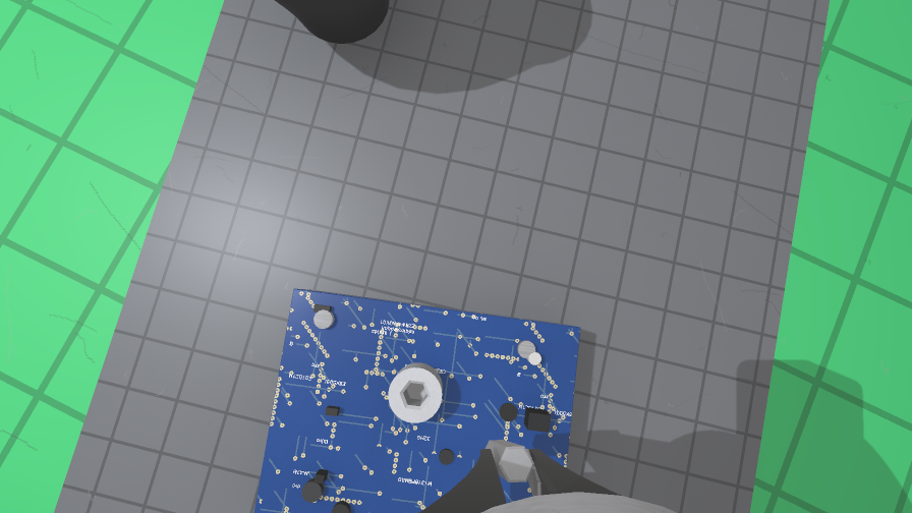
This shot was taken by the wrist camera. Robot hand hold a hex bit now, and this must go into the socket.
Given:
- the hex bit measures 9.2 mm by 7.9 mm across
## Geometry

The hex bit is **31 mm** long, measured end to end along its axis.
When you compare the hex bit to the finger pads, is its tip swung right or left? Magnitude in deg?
left, 4°

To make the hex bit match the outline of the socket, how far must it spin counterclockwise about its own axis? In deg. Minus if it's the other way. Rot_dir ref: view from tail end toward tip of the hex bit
-8

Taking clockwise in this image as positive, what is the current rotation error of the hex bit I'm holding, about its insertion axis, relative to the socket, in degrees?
-8°

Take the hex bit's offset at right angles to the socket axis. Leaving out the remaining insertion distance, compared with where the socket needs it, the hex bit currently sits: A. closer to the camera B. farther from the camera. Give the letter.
B

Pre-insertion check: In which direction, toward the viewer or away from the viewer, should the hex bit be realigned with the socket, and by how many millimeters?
Toward the viewer, 14 mm

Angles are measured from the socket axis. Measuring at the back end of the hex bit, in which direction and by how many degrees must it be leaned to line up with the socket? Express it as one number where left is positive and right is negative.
+3°

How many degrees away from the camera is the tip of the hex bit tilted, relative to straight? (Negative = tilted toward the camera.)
16°

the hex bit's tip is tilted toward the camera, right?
no
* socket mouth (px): [415, 395]
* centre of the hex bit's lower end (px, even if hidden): [496, 453]
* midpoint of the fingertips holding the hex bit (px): [509, 461]
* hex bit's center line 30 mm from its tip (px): [515, 463]
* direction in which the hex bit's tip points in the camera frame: [-0.07, 0.37, 0.93]
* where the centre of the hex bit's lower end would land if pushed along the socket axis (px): [490, 431]
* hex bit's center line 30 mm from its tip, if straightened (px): [510, 500]
